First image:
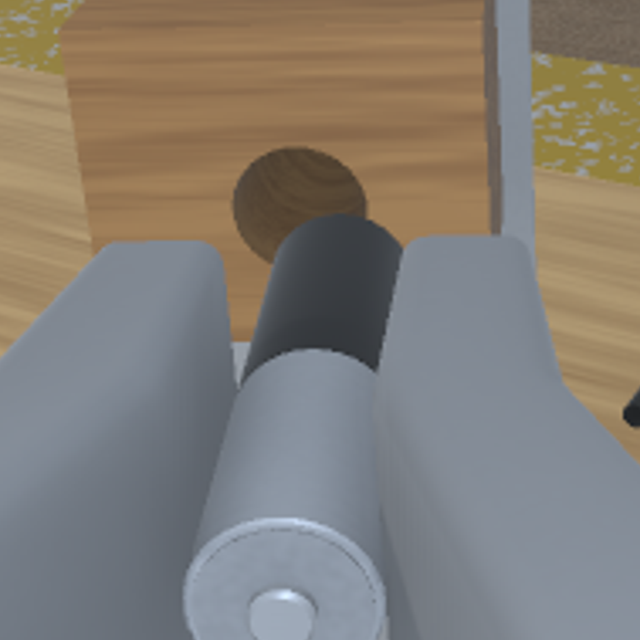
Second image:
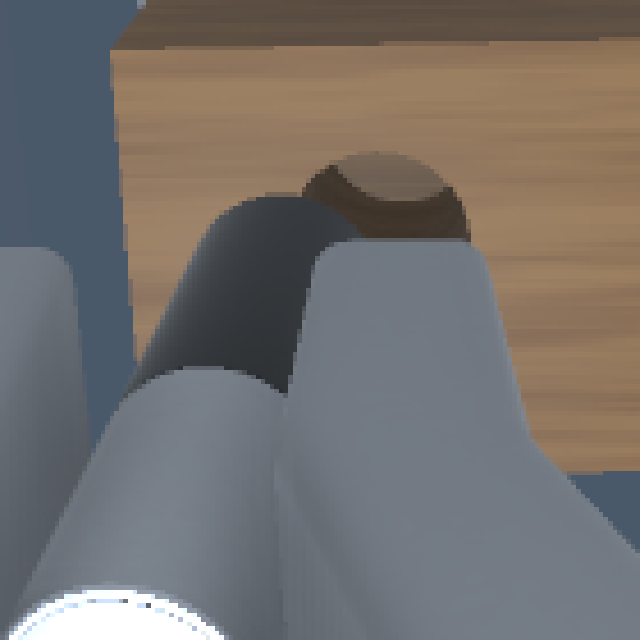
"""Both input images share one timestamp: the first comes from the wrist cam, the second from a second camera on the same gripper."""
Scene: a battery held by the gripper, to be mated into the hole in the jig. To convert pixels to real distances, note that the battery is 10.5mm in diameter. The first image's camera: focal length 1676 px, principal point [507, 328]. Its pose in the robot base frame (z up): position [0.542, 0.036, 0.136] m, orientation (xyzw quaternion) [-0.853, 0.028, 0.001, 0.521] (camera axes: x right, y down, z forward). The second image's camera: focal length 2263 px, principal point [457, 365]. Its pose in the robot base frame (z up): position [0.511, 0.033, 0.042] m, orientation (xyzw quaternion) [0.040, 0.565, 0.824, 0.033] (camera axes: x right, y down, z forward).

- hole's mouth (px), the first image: [300, 210]
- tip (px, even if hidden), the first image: [342, 277]
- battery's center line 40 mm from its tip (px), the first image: [291, 567]
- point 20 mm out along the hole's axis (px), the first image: [261, 324]
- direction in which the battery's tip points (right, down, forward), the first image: [-0.02, -0.42, 0.91]
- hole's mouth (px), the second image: [379, 240]
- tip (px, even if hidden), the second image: [286, 281]
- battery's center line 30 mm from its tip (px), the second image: [188, 535]
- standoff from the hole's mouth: 10.4 mm
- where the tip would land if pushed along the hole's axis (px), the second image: [303, 224]
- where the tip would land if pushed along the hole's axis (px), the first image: [356, 221]
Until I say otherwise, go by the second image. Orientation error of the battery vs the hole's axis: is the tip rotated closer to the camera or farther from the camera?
closer
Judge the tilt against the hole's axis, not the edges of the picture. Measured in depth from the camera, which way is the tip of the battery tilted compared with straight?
Toward the camera
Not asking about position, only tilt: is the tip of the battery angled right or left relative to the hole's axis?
right
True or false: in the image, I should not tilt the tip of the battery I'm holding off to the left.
False
